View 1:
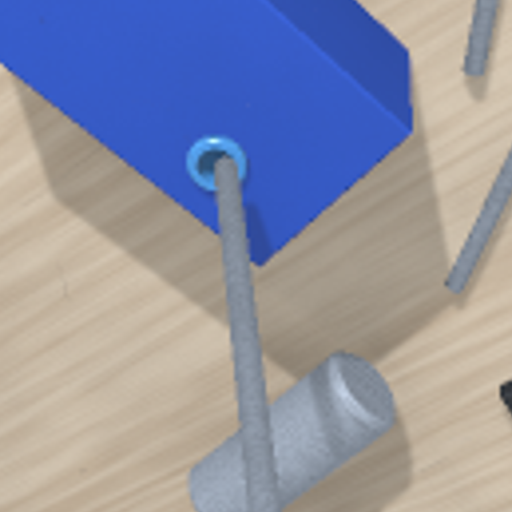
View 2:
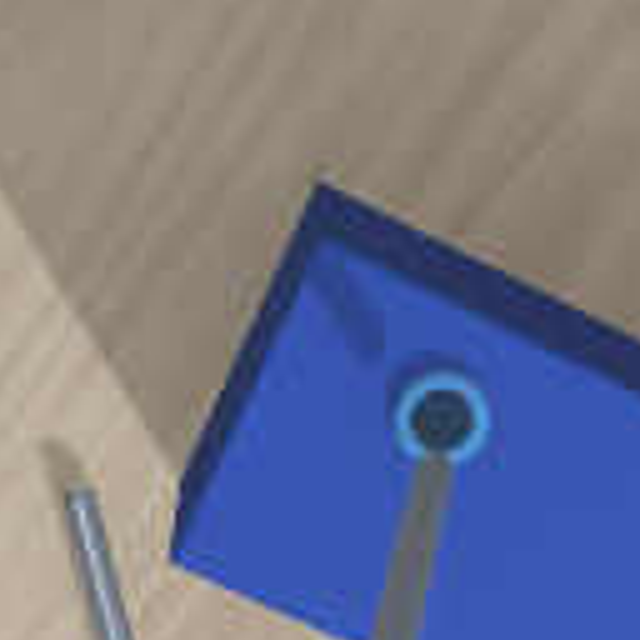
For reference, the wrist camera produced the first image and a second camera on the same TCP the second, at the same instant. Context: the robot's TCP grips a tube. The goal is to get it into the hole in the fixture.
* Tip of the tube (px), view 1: (225, 168)
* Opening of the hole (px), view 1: (216, 167)
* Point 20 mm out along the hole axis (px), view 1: (206, 229)
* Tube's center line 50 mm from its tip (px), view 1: (246, 346)
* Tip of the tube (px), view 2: (434, 470)
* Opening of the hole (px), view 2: (442, 420)
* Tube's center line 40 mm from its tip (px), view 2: (400, 611)
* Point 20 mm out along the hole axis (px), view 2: (453, 473)
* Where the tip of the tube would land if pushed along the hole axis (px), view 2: (431, 454)
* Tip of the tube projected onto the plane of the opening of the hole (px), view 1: (228, 150)

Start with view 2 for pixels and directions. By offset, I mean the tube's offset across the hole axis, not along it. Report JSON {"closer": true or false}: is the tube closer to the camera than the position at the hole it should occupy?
{"closer": false}

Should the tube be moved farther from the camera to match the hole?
No

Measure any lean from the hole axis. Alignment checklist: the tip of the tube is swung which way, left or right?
right

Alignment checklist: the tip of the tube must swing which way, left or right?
left
